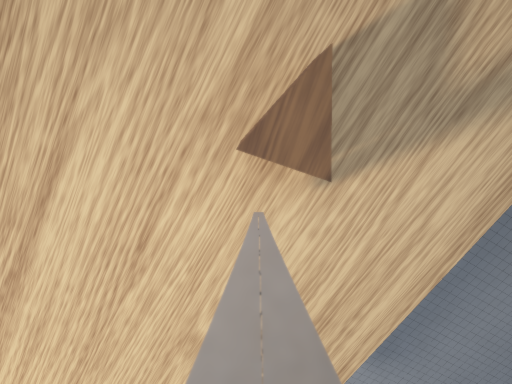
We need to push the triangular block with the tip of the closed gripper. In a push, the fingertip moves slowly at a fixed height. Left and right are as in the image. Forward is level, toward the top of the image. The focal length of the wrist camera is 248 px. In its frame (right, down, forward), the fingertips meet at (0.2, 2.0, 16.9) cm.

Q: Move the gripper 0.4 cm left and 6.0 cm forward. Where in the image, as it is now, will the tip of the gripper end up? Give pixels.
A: (253, 131)

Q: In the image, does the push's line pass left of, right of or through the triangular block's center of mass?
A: Left of it

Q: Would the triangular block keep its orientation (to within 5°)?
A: No.

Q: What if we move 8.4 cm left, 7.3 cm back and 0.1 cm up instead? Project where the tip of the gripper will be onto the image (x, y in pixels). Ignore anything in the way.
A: (149, 309)

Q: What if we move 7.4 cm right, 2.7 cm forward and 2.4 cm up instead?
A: (391, 193)
